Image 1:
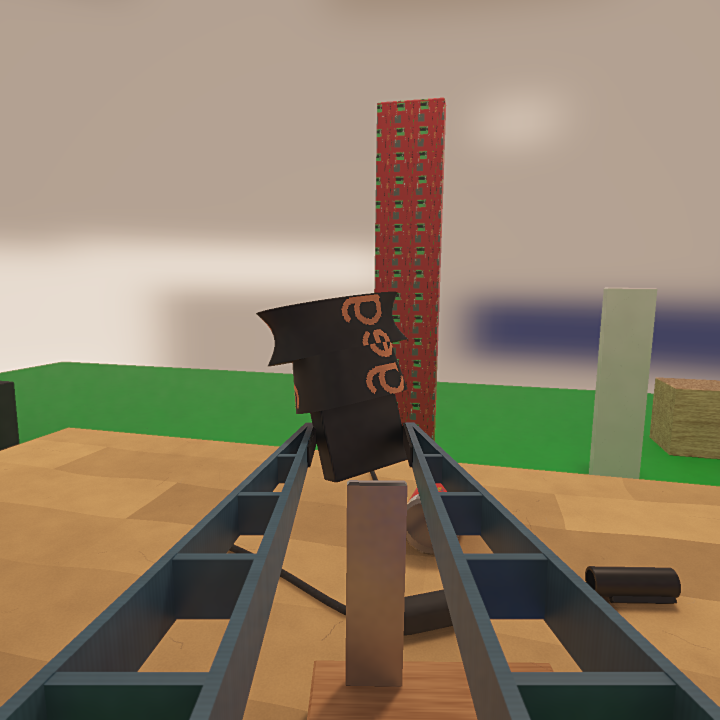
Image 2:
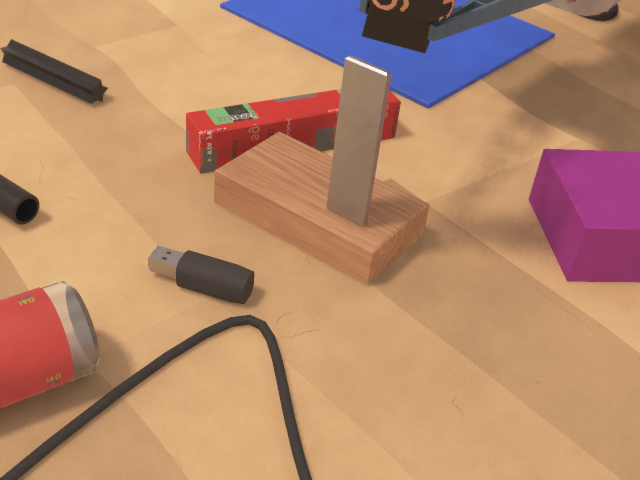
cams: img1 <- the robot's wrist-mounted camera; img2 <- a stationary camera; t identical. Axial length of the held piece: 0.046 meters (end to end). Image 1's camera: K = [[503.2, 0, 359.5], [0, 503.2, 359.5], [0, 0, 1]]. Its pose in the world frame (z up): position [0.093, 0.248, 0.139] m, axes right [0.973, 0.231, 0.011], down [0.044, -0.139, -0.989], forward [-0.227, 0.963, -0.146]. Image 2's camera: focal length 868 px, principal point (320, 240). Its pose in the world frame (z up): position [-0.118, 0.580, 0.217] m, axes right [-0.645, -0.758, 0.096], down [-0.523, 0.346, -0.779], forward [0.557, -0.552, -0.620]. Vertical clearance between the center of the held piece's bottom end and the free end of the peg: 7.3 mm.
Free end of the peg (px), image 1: (377, 481)
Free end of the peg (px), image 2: (368, 64)
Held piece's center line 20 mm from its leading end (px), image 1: (351, 396)
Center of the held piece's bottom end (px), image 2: (394, 37)
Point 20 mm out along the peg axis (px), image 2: (376, 8)
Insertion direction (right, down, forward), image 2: [-0.10, 0.78, 0.62]
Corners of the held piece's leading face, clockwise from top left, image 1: (323, 480), (395, 457), (410, 459), (335, 483)

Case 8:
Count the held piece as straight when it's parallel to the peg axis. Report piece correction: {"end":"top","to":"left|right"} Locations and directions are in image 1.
{"end":"top","to":"right"}

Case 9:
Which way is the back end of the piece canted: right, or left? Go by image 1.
It's canted left.
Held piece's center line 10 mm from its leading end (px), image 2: (402, 14)
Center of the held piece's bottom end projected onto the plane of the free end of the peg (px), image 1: (367, 495)
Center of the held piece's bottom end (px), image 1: (367, 469)
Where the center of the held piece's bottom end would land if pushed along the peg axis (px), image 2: (391, 57)
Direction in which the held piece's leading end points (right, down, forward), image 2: [-0.17, 0.57, 0.80]
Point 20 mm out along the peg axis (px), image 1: (378, 413)

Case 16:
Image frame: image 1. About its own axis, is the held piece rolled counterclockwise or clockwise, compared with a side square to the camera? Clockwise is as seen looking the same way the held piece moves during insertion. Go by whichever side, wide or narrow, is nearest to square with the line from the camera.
Counterclockwise

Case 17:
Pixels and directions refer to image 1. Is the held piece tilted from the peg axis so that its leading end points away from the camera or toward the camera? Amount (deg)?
10° toward

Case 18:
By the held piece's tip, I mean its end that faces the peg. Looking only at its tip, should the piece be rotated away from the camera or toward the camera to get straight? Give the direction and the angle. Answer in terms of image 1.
Away from the camera, 10°

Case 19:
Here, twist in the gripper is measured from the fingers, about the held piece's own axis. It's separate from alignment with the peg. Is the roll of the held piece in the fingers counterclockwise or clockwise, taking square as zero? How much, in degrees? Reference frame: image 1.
26° counterclockwise

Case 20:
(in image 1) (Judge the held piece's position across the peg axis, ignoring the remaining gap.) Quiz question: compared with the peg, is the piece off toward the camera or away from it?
Toward it

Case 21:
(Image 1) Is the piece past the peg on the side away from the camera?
No

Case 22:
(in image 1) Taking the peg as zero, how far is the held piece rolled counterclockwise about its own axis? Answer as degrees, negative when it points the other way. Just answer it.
27
